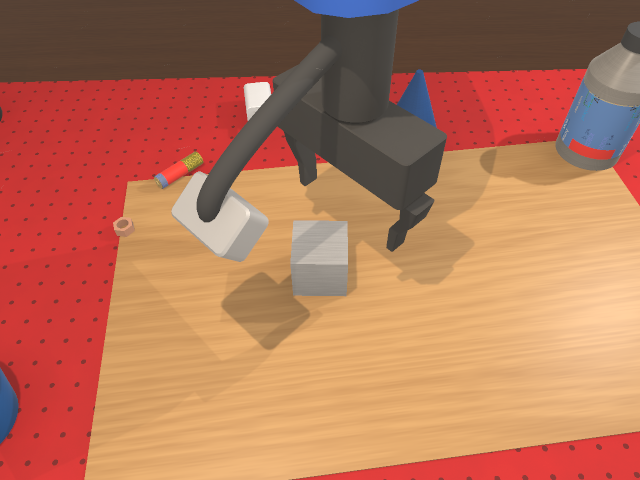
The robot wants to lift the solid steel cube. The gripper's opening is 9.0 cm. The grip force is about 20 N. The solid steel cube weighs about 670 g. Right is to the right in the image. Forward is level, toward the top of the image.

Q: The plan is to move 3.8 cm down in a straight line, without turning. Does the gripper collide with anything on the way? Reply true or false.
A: false
